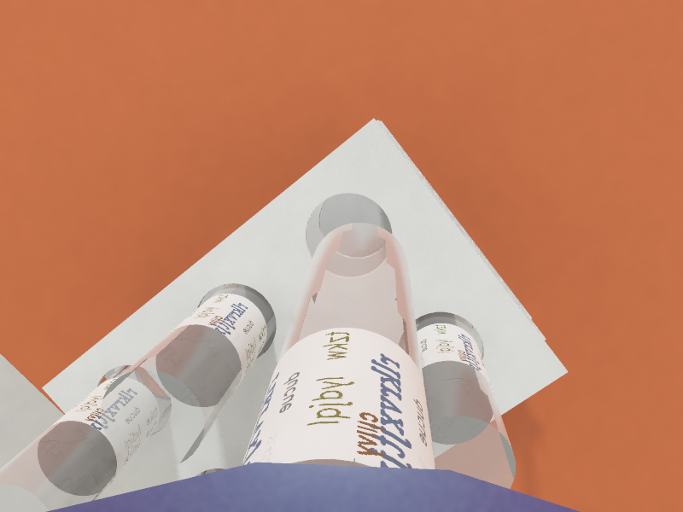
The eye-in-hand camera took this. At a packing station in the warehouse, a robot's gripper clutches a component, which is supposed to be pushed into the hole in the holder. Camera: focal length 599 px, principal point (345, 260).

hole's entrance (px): (348, 236)
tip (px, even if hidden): (360, 267)
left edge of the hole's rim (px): (305, 235)
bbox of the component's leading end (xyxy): [317, 226, 402, 306]
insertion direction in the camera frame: [0.10, -0.21, 0.97]
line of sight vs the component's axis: 19°
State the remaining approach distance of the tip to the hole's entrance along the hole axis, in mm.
Can't tell exactly from nearly end-on: roughly 22 to 40 mm. A side view would settle it.
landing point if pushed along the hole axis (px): (369, 239)
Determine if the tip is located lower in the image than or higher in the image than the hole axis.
lower
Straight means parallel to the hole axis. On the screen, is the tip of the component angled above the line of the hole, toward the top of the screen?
Yes
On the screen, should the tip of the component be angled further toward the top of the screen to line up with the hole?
No
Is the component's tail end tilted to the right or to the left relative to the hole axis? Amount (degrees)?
right, 2°
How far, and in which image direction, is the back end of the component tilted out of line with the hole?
2° to the right
